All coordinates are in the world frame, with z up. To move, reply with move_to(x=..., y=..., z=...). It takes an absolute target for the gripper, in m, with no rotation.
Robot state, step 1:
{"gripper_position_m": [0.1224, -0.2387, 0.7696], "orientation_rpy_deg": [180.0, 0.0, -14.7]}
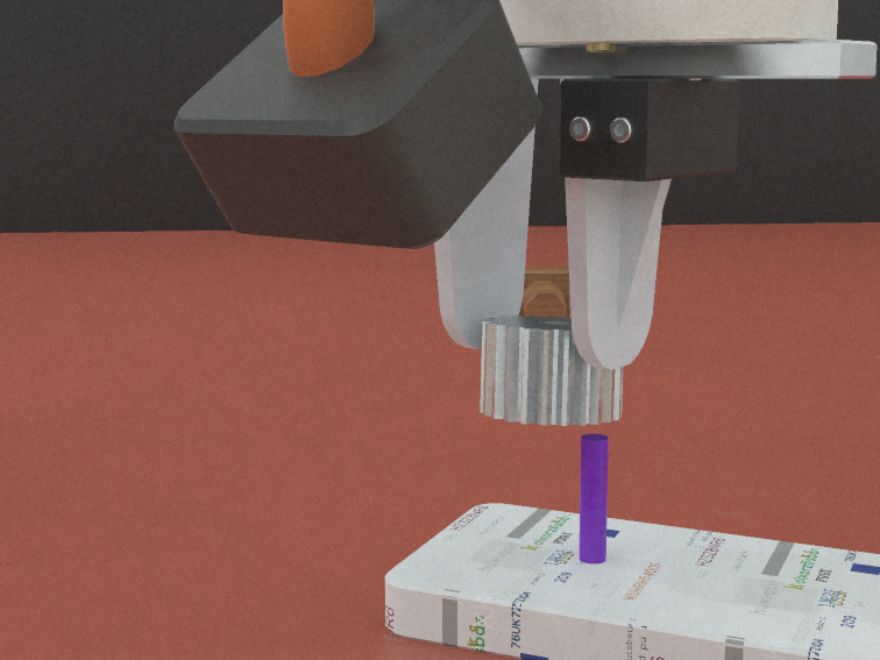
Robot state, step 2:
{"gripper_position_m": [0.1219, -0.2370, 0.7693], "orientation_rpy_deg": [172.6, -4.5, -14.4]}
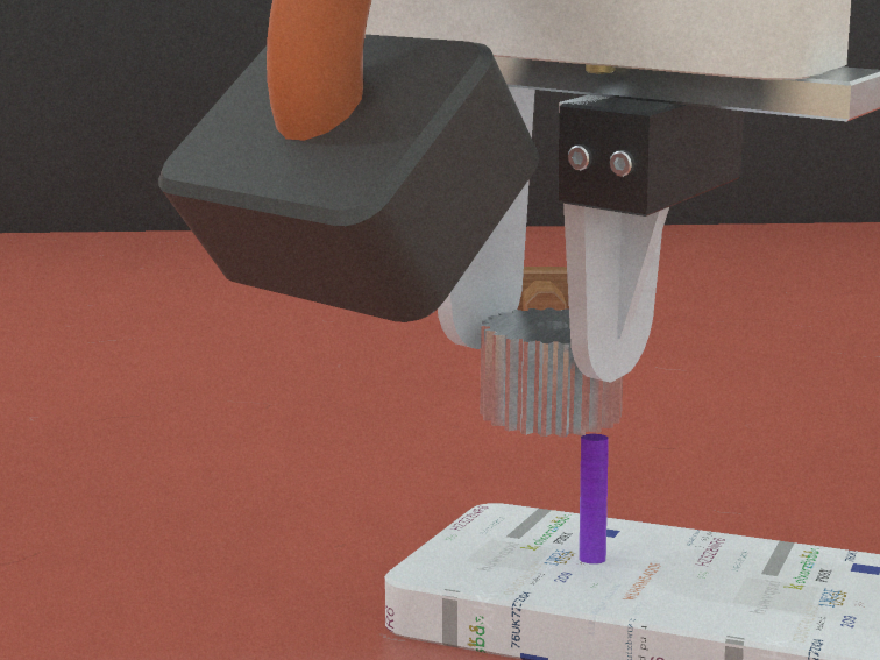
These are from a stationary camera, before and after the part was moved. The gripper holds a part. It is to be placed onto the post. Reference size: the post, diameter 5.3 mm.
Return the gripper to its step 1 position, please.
move_to(x=0.1224, y=-0.2387, z=0.7696)
